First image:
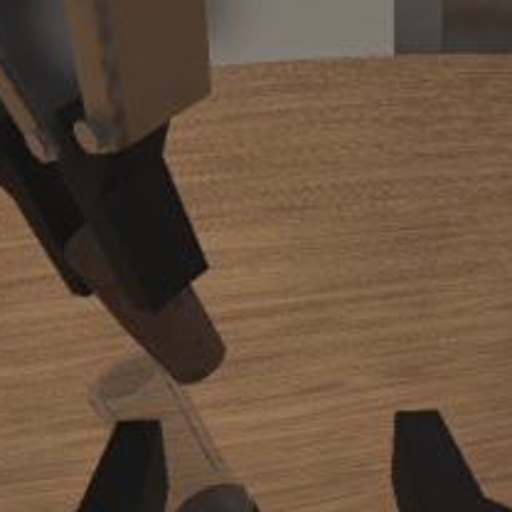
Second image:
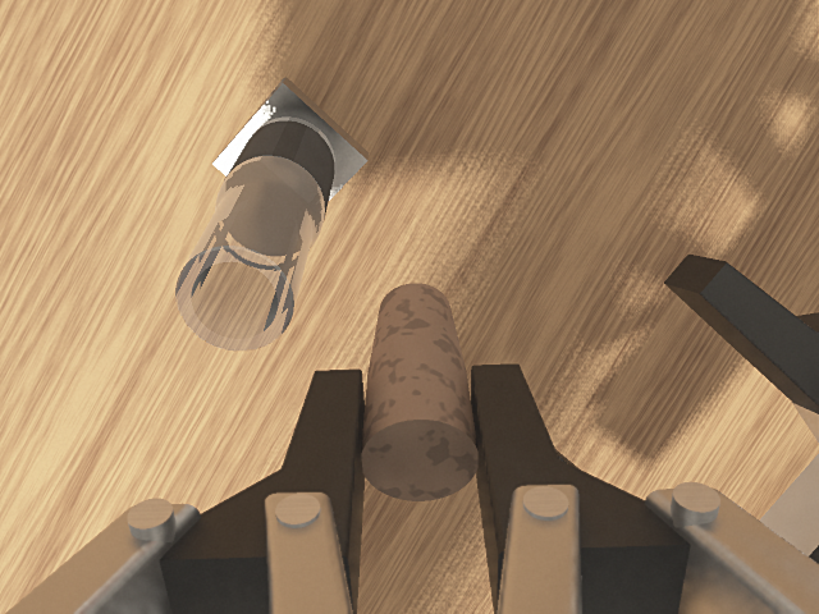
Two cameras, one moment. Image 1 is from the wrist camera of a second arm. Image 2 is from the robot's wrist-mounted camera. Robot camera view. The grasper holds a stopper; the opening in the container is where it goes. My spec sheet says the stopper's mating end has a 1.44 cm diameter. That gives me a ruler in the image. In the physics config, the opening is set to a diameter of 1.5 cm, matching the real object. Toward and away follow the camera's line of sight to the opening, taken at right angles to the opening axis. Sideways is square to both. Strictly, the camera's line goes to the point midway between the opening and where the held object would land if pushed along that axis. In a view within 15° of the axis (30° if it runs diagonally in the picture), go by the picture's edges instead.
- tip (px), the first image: [199, 361]
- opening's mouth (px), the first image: [127, 377]
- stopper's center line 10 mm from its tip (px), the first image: [171, 324]
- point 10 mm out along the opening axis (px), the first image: [107, 342]
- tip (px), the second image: [414, 312]
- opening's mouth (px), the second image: [234, 301]
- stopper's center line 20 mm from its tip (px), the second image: [417, 396]
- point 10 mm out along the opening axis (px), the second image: [223, 329]
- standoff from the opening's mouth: 10 mm
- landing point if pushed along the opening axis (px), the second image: [414, 285]
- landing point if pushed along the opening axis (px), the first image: [220, 402]
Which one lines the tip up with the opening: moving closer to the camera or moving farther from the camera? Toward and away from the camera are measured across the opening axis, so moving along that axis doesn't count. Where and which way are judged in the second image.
farther
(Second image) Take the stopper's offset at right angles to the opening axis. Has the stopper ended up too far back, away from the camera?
No
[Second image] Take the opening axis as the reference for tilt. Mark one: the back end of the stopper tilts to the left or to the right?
right
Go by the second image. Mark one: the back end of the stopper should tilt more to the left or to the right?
left
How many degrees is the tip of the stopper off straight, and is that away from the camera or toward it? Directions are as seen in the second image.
9°, toward the camera
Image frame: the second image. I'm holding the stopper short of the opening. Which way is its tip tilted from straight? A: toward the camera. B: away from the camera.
A
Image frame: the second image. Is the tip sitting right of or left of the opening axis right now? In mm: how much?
30 mm right
